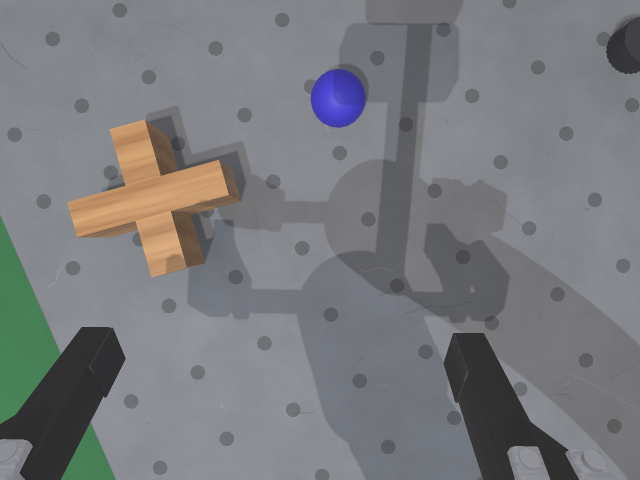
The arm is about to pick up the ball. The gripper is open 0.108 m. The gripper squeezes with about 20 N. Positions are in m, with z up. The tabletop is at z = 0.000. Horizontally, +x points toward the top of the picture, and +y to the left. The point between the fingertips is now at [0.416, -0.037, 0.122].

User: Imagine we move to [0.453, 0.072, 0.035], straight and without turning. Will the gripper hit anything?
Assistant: No.

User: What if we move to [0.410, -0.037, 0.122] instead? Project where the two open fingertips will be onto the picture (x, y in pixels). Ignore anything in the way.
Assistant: [119, 362] and [447, 367]

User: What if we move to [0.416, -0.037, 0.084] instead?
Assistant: [165, 319] and [417, 323]

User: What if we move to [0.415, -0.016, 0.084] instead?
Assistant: [116, 322] and [369, 326]

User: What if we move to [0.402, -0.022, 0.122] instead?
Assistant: [73, 387] and [401, 392]
